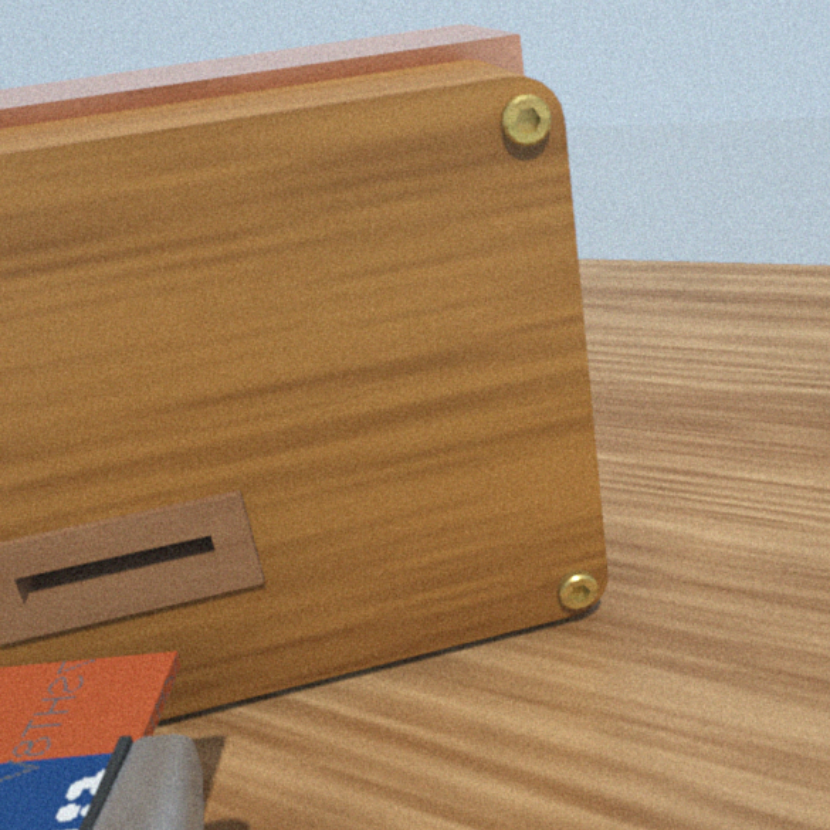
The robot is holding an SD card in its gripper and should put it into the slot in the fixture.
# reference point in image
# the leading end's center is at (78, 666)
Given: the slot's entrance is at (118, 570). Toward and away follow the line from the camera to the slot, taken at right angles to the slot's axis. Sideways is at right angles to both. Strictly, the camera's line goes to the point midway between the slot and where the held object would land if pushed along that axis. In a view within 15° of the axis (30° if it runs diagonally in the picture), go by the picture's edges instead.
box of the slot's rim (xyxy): [13, 535, 218, 605]
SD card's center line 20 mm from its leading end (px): (4, 804)
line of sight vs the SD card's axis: 45 degrees
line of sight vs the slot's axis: 33 degrees
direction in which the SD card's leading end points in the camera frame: [-0.05, -0.41, 0.91]
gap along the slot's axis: 21.0 mm
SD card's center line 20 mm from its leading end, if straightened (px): (42, 795)
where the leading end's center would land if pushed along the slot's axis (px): (105, 569)
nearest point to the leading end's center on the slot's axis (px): (93, 667)
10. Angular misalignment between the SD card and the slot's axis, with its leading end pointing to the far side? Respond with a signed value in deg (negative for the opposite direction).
-6
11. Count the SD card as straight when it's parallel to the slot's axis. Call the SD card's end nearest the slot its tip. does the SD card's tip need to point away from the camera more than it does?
yes
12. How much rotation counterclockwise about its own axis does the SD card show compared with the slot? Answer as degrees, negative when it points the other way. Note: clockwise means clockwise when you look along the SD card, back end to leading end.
-2
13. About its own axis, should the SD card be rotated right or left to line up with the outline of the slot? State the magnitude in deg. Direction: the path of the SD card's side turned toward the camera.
left, 2 degrees
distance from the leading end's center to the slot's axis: 1.7 mm
